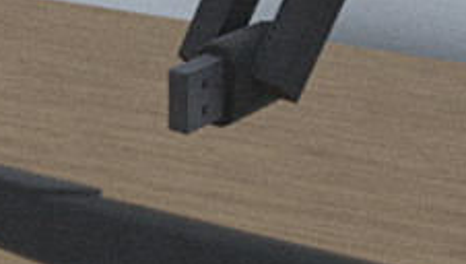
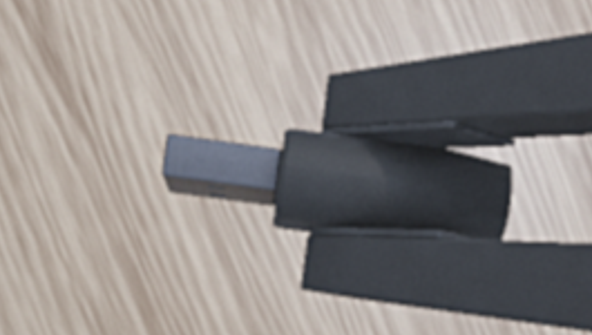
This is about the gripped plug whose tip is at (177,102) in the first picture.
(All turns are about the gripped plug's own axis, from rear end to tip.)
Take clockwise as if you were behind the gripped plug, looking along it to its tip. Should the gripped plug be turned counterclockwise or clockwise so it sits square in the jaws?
Counterclockwise
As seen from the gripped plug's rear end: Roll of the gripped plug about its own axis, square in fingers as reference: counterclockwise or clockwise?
Clockwise
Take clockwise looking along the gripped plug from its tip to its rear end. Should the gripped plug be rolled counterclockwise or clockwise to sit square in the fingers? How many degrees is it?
Clockwise, 3°
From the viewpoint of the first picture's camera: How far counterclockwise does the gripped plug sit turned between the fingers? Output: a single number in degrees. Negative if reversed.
+3
